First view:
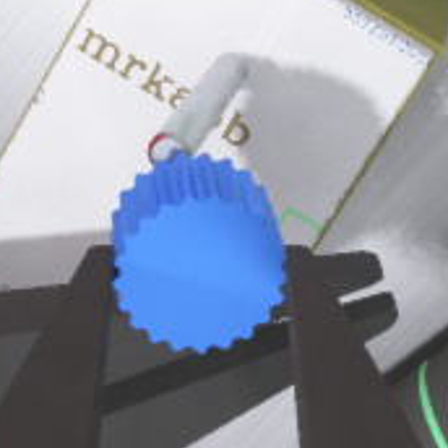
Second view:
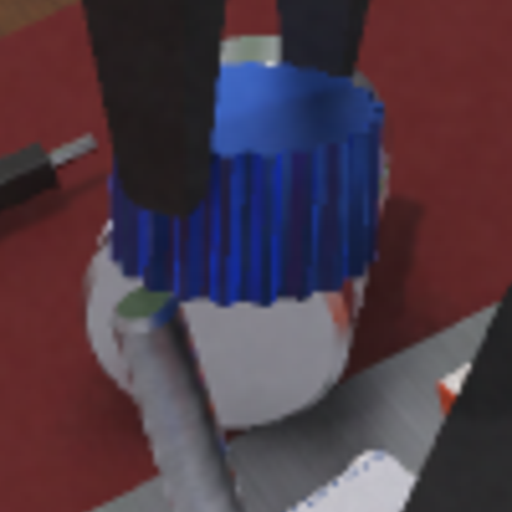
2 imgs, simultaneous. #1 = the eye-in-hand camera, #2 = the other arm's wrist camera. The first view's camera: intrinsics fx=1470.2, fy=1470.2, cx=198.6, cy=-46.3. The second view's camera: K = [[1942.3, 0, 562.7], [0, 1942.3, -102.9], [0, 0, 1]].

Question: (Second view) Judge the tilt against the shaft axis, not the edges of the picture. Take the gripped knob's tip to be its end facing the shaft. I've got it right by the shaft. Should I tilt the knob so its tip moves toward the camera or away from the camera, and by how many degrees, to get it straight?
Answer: Tip away from the camera, 8°

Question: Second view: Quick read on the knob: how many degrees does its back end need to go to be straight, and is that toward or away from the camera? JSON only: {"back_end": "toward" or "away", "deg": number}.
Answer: {"back_end": "toward", "deg": 8}

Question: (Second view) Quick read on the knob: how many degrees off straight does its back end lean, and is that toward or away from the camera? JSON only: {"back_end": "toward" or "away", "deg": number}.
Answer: {"back_end": "away", "deg": 8}

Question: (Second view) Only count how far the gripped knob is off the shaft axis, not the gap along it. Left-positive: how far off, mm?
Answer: -10 mm

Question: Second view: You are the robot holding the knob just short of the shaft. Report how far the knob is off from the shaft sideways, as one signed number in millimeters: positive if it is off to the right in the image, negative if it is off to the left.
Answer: +10 mm

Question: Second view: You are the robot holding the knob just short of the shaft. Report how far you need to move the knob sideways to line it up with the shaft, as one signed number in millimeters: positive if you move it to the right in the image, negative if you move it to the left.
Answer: -10 mm

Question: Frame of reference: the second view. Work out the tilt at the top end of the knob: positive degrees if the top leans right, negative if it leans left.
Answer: +17°

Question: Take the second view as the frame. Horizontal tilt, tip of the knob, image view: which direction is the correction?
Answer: Right
